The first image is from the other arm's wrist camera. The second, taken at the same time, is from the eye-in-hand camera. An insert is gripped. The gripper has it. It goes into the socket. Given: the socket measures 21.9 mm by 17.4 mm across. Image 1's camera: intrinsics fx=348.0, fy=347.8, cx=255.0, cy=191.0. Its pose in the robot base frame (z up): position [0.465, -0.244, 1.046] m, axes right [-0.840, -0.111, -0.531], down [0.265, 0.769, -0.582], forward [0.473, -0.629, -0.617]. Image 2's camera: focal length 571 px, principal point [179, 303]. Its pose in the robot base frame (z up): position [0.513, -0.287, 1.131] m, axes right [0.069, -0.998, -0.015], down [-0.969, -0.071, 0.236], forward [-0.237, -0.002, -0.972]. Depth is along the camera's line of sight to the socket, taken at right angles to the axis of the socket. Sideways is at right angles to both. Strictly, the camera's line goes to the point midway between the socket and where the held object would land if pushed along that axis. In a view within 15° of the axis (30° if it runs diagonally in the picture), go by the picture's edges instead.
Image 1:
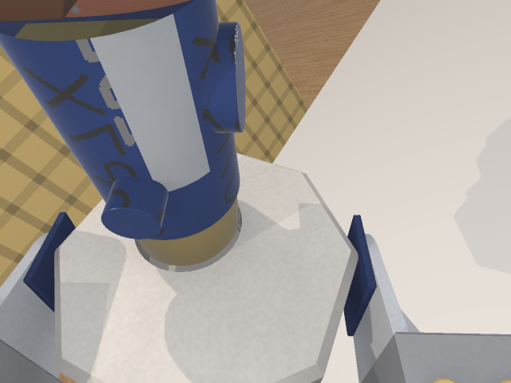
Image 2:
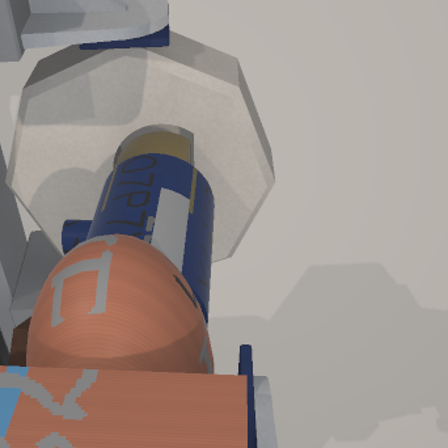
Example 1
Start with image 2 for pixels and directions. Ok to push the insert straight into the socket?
Yes. It's lined up and straight, so guide it straight in.
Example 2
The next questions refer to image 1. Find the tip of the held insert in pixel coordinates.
[189, 221]
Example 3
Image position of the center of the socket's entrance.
[188, 222]
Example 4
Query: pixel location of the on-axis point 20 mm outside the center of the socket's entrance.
[166, 152]
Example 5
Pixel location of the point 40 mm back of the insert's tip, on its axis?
[117, 27]
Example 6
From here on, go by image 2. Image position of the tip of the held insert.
[163, 174]
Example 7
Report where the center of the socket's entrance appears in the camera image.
[164, 171]
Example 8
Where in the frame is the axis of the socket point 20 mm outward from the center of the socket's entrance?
[156, 227]
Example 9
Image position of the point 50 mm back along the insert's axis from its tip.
[131, 345]
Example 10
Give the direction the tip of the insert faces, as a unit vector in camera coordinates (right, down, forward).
[0.08, -0.68, 0.73]
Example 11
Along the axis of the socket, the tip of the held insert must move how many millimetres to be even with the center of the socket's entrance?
0.5 mm
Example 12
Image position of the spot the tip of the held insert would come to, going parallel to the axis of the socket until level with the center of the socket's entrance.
[164, 172]
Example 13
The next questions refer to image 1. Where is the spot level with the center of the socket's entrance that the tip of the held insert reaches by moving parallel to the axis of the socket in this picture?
[189, 223]
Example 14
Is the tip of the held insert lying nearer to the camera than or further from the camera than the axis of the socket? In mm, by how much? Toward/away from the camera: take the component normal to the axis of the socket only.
nearer, 0.1 mm
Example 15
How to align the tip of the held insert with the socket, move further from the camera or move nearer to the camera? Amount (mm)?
further, 0.1 mm
